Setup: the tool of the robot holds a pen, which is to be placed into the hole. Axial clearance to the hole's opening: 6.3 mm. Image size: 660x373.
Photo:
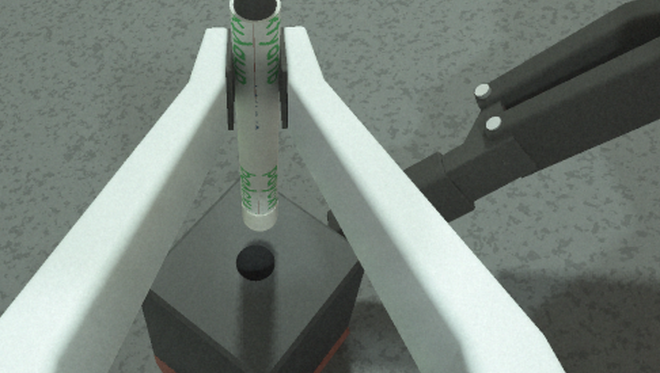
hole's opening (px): (255, 262)
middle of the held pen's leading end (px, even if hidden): (260, 217)
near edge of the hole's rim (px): (254, 281)
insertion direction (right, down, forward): [-0.06, 0.58, 0.81]
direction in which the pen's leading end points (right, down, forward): [-0.04, 0.57, 0.82]
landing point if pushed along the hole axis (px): (259, 228)
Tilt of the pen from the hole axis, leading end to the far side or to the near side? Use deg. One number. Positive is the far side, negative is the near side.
1
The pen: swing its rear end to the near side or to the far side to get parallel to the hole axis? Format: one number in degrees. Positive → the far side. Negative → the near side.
1
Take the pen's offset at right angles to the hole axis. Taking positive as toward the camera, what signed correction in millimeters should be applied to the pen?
+10 mm
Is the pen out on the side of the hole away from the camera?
Yes
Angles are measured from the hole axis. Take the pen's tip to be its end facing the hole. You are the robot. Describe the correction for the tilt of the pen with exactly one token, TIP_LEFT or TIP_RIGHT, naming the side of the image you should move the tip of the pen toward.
TIP_LEFT
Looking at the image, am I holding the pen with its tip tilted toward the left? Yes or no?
No
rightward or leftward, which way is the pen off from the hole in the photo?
rightward
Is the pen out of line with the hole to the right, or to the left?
right
